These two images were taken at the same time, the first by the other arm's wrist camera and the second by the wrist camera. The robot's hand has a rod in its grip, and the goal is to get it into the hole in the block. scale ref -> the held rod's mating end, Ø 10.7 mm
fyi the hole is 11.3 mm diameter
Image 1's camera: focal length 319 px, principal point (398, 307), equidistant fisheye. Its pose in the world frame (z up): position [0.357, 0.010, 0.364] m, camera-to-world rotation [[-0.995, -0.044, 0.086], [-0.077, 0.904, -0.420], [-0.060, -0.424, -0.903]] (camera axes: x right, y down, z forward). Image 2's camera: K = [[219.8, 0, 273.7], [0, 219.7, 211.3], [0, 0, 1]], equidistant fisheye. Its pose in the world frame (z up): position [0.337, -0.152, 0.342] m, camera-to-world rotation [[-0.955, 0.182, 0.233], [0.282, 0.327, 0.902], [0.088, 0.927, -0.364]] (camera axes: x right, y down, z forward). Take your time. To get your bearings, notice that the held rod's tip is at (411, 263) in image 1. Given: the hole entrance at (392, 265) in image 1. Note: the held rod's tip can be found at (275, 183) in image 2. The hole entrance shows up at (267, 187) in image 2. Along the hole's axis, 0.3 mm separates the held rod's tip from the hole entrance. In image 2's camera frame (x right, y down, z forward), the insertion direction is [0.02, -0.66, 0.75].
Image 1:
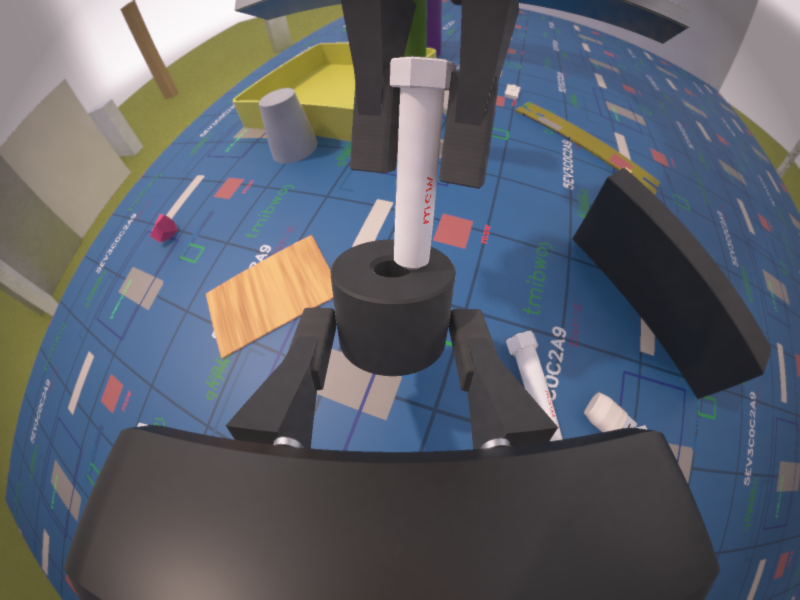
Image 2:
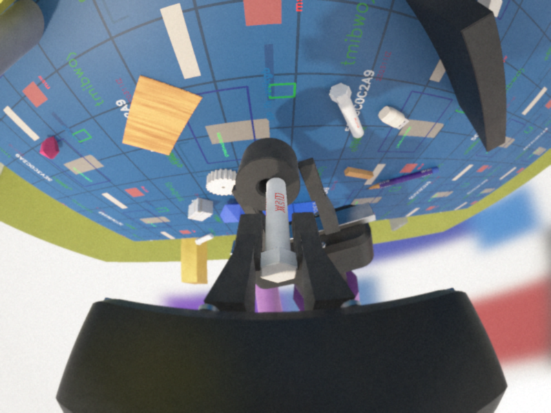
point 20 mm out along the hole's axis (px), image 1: (392, 202)
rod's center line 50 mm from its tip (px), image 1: (422, 92)
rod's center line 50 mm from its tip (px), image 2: (278, 255)
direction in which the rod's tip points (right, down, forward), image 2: [-0.01, -0.68, 0.73]
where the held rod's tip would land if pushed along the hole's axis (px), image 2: (275, 183)
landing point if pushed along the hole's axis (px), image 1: (411, 264)
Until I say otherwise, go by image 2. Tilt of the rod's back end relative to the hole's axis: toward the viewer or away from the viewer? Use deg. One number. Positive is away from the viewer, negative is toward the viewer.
+1
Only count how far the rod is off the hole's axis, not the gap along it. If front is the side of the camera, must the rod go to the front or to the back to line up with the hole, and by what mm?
To the back, 3 mm.
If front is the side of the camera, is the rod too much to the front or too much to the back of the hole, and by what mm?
Too much to the front, 3 mm.
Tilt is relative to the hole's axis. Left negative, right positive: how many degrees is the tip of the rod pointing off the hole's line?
-2°
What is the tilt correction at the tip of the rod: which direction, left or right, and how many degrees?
Right, 2°
